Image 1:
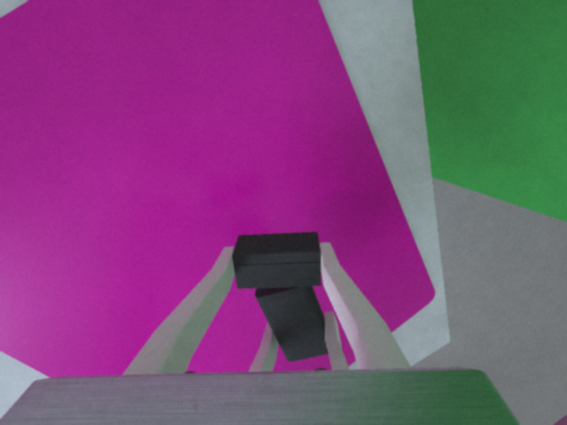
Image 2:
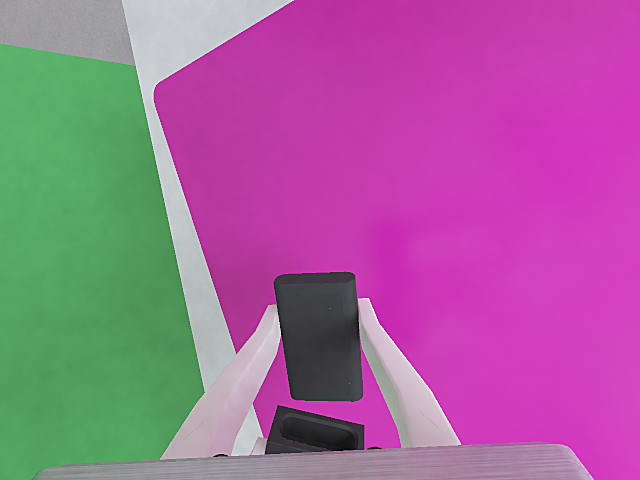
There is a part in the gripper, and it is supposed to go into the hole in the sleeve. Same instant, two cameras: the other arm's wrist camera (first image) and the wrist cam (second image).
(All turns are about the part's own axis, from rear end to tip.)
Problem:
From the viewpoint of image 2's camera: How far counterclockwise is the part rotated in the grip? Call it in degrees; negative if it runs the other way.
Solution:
-6
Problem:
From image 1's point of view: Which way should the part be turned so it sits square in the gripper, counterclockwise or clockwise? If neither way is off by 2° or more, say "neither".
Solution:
Clockwise
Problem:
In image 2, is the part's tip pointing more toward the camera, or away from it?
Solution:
Away
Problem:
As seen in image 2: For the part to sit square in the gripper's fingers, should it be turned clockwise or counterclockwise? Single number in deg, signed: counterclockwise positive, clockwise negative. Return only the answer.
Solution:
6
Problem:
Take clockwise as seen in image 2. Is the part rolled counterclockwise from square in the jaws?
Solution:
No
